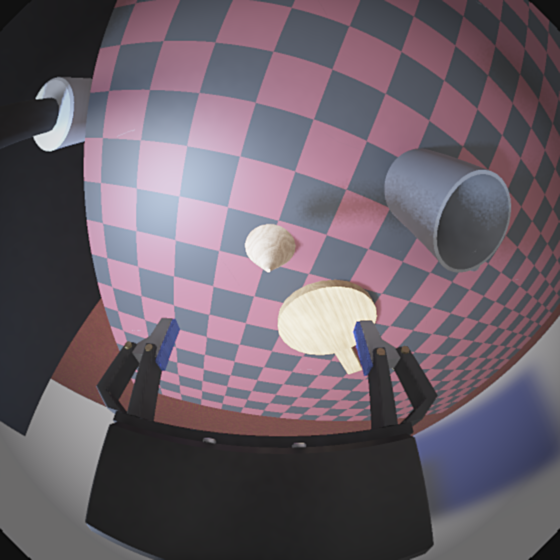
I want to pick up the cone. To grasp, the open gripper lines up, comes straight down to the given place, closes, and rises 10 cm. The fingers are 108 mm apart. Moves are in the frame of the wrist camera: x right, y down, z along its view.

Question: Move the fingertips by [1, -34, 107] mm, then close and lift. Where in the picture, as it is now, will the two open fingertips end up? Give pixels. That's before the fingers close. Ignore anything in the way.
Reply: [220, 273] and [323, 273]

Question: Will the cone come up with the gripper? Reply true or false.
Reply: false
